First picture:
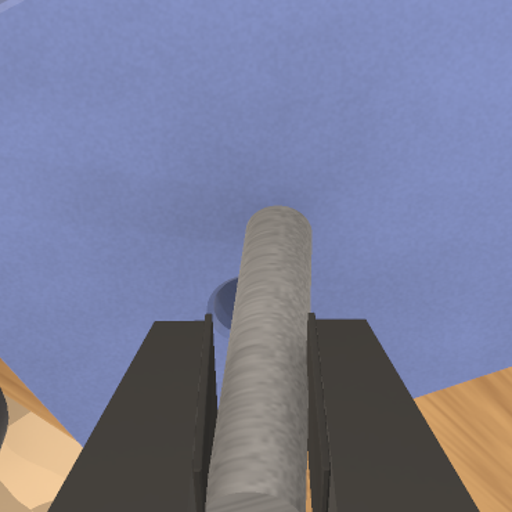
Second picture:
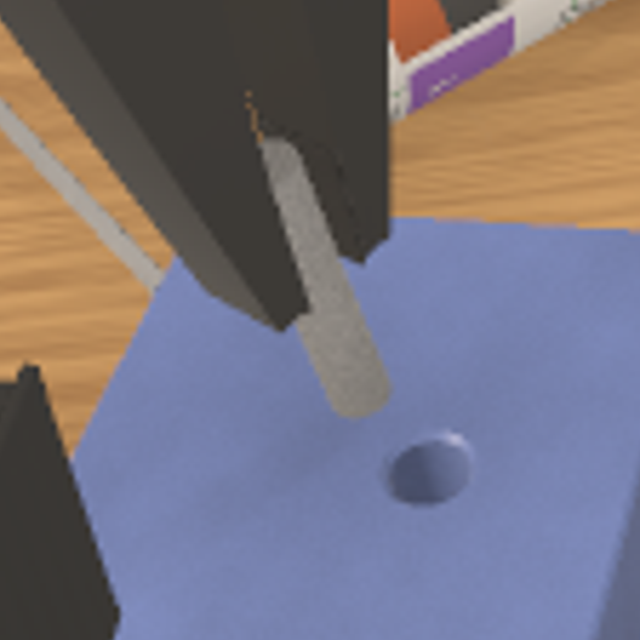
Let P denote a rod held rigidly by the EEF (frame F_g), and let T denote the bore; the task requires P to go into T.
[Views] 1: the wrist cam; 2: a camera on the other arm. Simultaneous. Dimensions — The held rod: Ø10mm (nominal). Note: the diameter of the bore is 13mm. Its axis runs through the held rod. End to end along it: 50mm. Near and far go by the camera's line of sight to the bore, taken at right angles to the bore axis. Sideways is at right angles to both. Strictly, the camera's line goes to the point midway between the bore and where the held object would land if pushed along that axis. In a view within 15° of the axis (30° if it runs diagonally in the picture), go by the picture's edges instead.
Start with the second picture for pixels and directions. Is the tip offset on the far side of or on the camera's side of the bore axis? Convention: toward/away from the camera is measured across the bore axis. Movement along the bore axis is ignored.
far side
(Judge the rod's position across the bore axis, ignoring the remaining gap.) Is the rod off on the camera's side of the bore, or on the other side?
the other side
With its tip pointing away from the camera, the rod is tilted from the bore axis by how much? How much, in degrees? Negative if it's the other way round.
2
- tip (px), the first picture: (278, 233)
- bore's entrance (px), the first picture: (252, 310)
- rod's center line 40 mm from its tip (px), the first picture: (260, 444)
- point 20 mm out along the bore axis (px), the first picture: (252, 400)
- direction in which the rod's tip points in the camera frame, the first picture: [0.07, -0.55, 0.83]
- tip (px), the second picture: (360, 393)
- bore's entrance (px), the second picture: (428, 468)
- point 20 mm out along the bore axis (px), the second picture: (400, 377)
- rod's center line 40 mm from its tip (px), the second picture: (284, 213)
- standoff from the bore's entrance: 2.9 mm
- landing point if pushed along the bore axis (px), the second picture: (365, 405)
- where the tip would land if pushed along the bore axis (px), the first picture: (278, 223)
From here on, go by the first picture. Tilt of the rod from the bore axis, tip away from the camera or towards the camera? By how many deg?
0°
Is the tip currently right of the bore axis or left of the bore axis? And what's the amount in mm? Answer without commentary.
right, 4.5 mm
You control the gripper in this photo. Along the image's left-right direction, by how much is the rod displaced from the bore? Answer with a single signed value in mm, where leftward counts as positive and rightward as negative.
-4.5 mm
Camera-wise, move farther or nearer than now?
Farther
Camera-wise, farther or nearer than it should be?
Nearer
